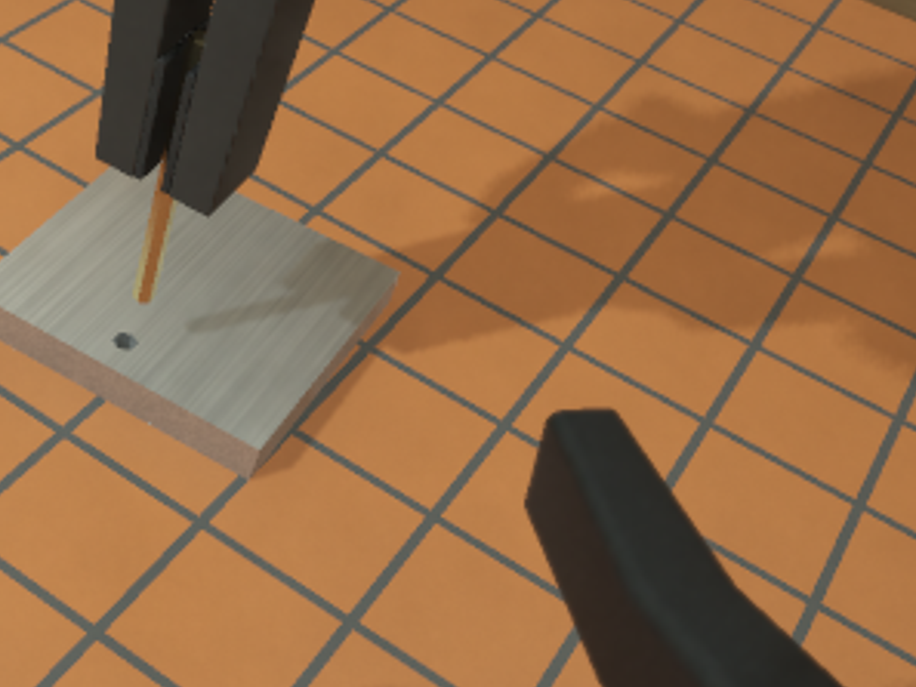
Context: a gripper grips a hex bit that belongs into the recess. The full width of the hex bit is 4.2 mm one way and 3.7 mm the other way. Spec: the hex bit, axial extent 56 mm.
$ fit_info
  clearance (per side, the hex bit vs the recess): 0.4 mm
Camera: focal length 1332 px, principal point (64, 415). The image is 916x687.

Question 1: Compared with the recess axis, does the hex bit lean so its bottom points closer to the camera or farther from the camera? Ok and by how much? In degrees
farther, 2°

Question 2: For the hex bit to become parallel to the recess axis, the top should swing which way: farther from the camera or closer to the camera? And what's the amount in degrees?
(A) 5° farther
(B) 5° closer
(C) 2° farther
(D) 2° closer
C

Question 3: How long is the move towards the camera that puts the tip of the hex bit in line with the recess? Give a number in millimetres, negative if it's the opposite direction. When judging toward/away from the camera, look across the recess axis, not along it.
0

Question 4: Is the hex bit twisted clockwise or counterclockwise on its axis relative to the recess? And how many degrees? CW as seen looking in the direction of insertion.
Hard to tell from this view: probably between 34° clockwise and 14° counterclockwise. A closer look or another angle would help.

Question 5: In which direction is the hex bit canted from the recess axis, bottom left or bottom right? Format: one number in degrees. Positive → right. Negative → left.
-1
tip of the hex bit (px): (143, 297)
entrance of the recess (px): (125, 341)
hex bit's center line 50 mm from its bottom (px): (194, 71)
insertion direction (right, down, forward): [-0.11, 0.67, 0.73]
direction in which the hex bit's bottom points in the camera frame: [-0.12, 0.64, 0.76]

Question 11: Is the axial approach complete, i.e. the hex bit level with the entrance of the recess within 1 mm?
no
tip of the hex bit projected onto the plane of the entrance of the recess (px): (133, 343)
